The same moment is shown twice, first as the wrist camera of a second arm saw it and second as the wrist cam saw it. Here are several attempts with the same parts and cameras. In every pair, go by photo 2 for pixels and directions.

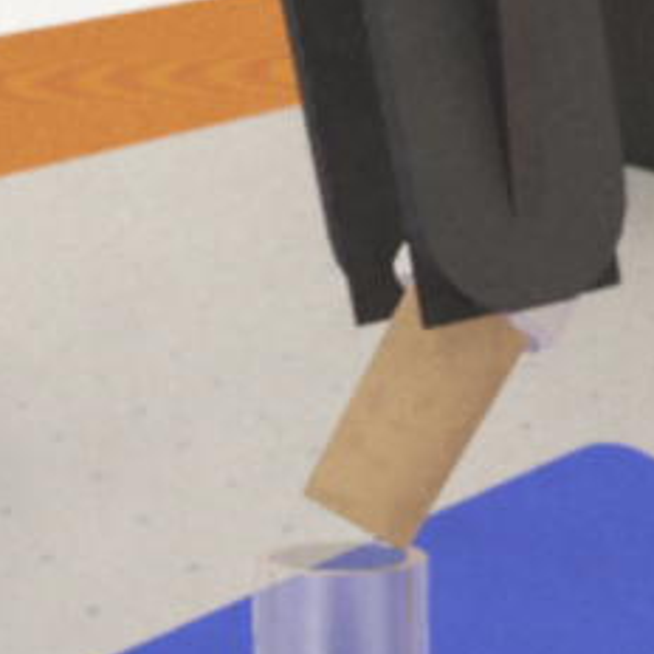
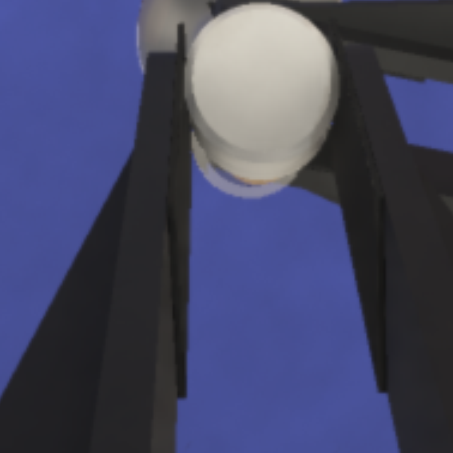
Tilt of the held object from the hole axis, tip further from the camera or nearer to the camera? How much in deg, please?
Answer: Further, 32°

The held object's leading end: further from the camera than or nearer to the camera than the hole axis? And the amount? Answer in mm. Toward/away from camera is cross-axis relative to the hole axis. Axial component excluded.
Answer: Nearer, 1.1 mm

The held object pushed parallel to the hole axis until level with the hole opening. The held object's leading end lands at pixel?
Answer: (256, 132)

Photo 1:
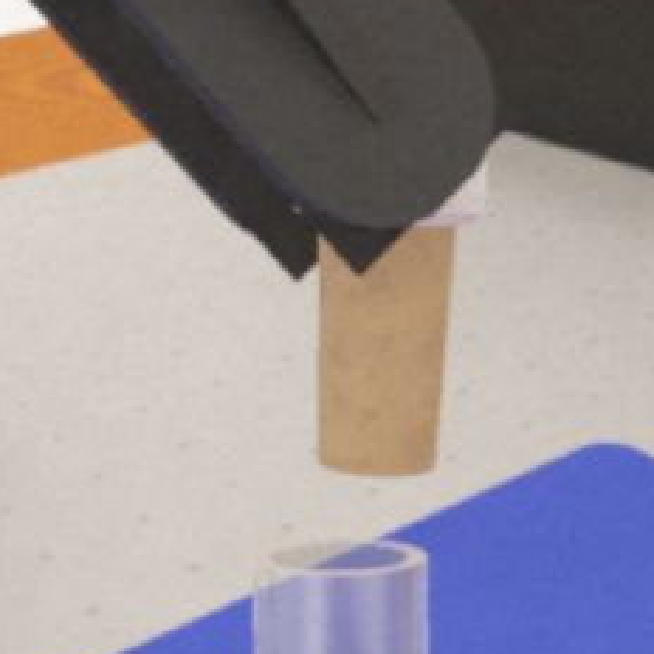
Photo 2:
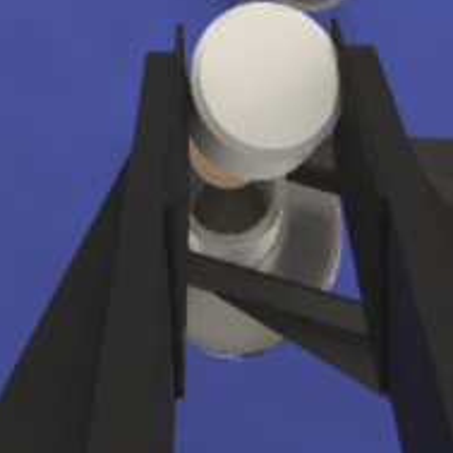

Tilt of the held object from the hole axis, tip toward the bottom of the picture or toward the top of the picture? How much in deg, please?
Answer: Down, 1°

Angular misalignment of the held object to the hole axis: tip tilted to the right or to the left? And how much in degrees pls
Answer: Left, 8°

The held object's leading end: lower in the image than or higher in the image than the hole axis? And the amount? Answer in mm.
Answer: Higher, 3.9 mm

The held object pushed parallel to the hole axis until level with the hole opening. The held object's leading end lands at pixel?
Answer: (228, 156)

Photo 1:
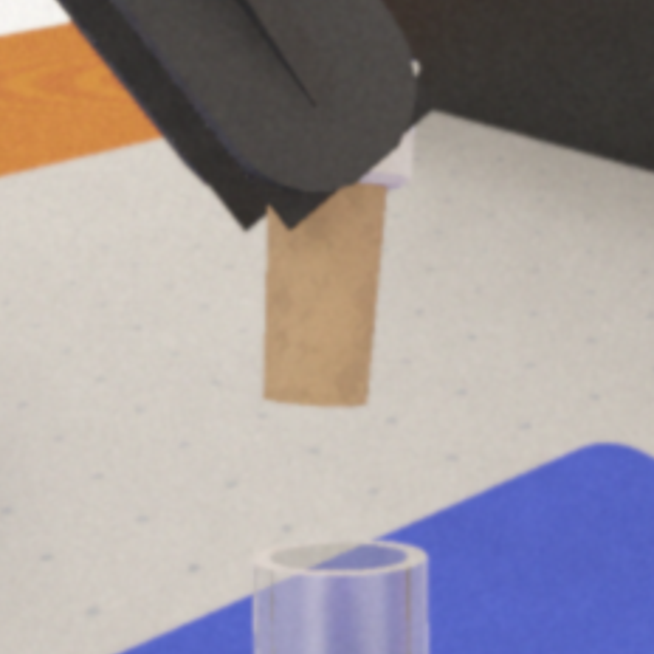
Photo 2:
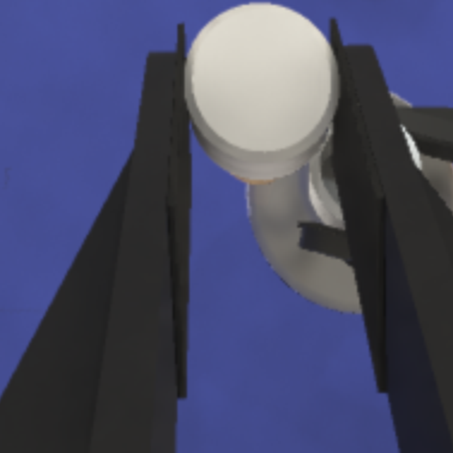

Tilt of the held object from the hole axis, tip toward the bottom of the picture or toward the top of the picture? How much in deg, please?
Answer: Down, 4°

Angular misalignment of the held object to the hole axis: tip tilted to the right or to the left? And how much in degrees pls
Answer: Left, 3°

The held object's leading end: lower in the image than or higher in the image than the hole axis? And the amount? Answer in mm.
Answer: Higher, 2.2 mm

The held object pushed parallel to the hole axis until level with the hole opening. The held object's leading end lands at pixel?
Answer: (261, 152)

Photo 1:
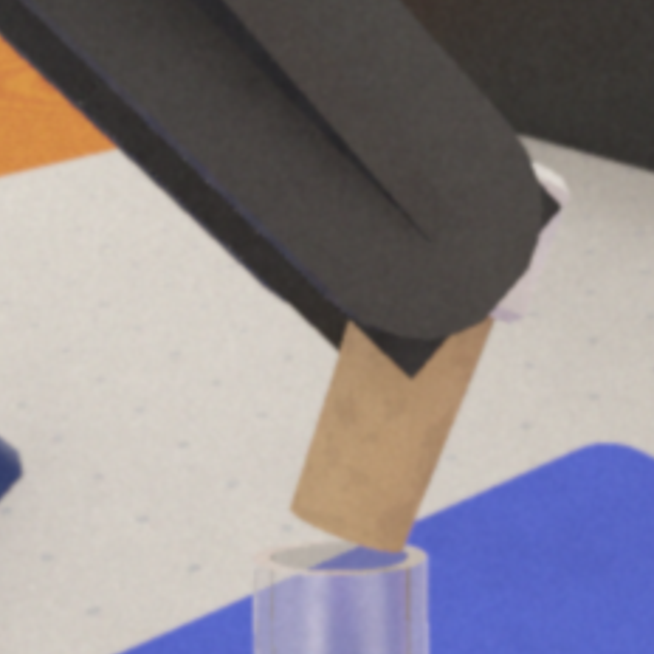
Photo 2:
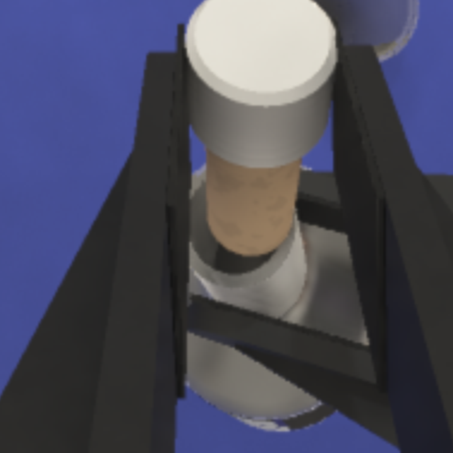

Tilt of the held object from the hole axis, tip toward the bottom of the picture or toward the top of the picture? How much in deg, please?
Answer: Down, 19°

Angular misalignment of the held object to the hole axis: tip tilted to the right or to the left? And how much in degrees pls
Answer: Left, 7°

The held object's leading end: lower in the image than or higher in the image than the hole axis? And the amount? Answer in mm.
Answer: Higher, 0.1 mm

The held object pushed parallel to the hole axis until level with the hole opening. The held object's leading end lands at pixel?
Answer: (251, 218)

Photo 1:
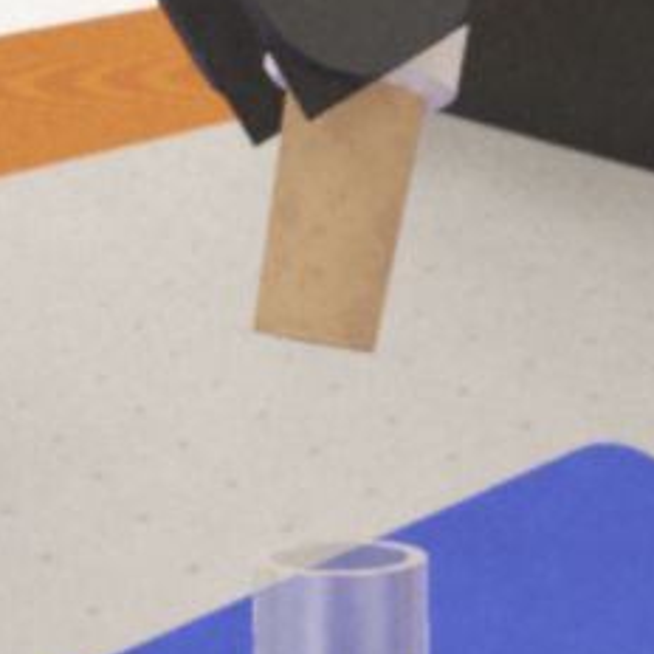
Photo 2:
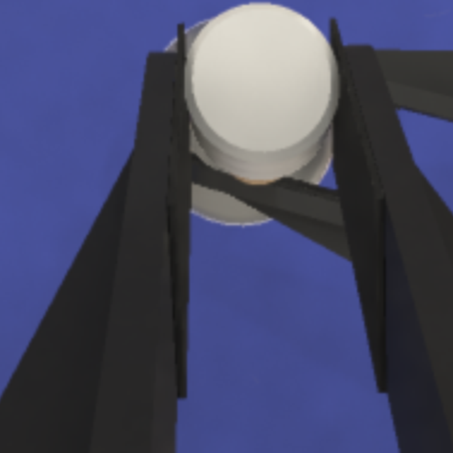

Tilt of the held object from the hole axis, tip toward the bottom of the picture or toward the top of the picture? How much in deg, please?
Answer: Down, 12°

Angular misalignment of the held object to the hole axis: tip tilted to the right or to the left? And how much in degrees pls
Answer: 0°

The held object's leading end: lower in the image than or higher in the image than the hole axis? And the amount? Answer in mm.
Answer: Lower, 3.0 mm

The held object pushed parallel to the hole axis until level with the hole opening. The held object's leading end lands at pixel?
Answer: (256, 137)
